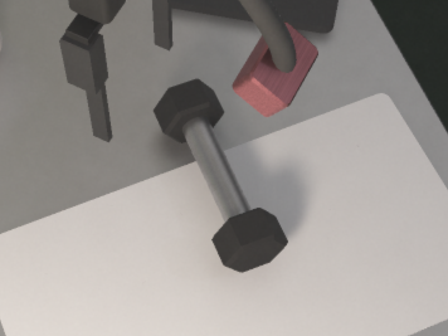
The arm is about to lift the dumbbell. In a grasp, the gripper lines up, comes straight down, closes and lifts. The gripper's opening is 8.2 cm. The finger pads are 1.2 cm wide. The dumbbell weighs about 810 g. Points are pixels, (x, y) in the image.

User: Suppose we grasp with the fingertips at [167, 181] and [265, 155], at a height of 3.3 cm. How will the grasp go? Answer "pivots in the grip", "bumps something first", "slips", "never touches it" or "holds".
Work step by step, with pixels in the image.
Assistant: Way in: clear.
The fingers overlap it by 0.3 cm from their tips.
They meet a corner or a slope.
That's too steep for friction to hold.
Answer: slips
